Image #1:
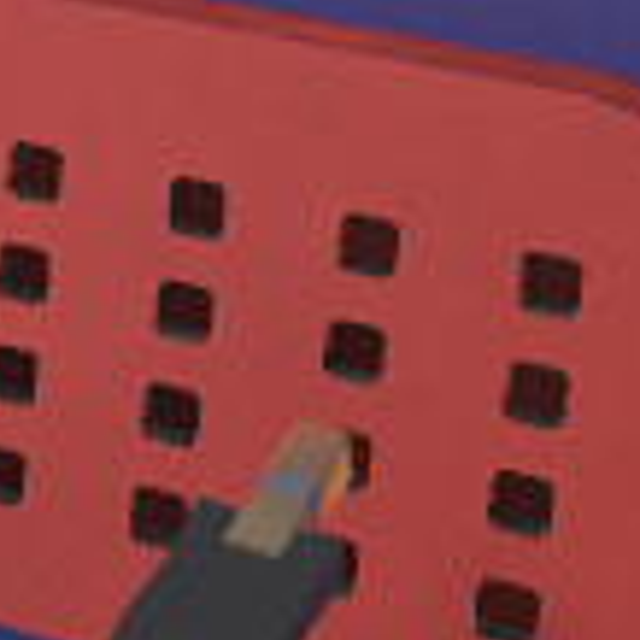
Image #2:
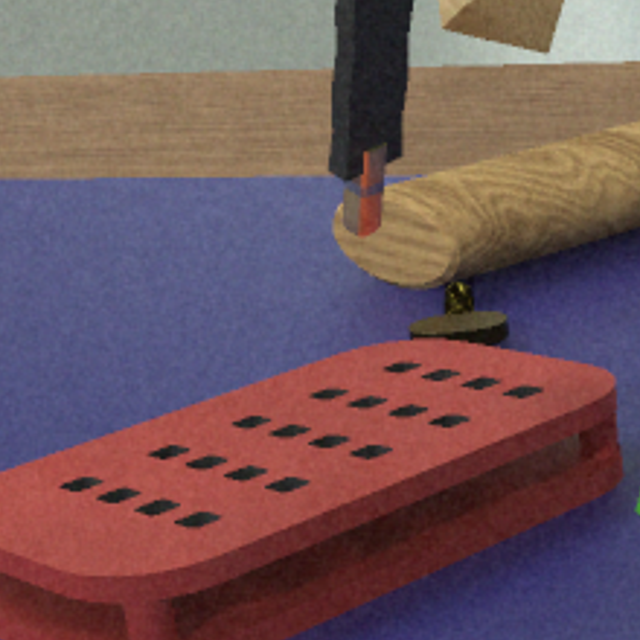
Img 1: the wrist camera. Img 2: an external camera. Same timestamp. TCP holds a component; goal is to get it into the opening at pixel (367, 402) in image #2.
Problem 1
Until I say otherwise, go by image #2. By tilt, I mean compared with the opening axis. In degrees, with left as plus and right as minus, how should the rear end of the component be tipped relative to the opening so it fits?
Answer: +10°

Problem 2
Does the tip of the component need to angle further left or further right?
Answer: Further right

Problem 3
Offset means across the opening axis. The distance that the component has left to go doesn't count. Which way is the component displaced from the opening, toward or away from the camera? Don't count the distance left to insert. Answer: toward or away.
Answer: away

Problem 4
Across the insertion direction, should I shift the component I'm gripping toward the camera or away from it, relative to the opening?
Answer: I should shift it toward the camera.

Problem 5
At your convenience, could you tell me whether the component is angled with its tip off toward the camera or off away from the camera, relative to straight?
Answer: Away

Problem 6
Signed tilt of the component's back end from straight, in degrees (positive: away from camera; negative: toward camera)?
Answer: -23°

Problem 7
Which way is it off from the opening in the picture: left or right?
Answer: Right

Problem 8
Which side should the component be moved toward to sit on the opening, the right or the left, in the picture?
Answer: left

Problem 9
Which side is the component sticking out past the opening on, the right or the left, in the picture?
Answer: right
